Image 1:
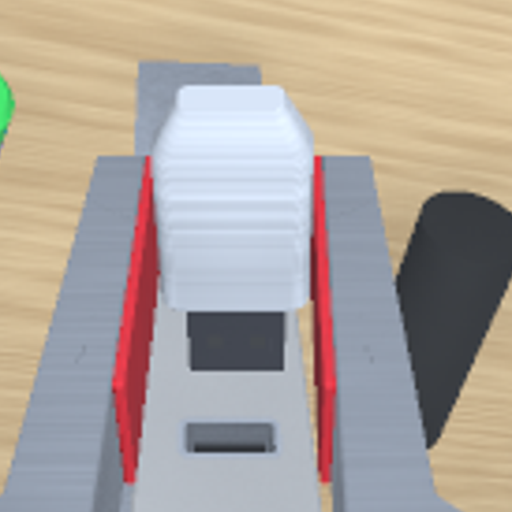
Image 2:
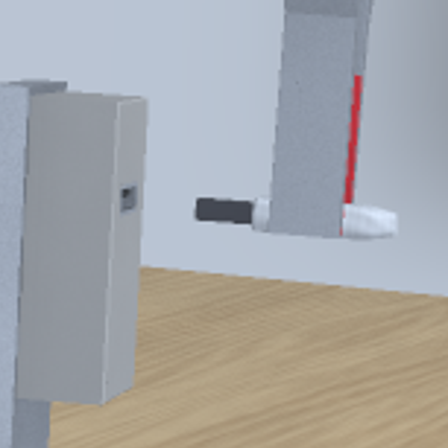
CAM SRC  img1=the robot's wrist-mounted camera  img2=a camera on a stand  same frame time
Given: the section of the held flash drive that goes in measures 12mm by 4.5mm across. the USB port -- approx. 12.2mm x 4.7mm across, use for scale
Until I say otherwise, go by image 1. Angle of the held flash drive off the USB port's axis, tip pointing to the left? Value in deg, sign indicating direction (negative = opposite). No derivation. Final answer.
-5
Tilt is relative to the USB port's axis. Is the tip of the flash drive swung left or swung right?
It's swung right.
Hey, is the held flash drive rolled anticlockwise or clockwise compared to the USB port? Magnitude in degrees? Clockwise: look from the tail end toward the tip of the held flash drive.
Clockwise, 4°
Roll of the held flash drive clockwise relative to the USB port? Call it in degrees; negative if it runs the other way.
4
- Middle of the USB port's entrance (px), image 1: (230, 437)
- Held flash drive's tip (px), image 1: (237, 358)
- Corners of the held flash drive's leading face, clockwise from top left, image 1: (191, 345), (284, 345), (284, 372), (189, 372)
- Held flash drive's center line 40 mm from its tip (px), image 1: (231, 105)
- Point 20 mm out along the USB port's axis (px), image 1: (241, 338)
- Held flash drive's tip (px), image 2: (199, 208)
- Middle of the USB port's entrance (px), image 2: (128, 198)
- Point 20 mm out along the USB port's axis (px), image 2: (223, 205)
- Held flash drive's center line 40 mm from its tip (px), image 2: (391, 224)
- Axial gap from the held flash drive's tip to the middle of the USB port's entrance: 15 mm
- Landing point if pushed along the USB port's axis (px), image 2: (128, 203)
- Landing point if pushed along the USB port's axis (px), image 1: (229, 432)
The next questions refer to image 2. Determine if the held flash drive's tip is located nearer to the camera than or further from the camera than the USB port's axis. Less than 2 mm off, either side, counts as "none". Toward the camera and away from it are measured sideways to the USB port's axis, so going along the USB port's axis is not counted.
none
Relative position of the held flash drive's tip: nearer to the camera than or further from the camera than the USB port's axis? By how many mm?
0 mm
